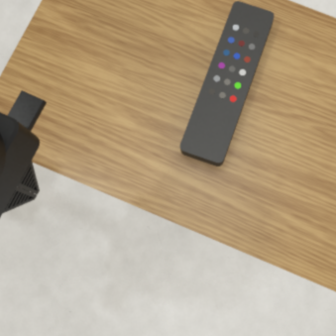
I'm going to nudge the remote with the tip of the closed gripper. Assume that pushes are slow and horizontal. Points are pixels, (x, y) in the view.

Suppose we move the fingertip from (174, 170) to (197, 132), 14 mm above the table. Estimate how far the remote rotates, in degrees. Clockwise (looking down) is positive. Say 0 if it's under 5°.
0

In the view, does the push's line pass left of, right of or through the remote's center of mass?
Through it

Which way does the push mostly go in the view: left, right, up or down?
up
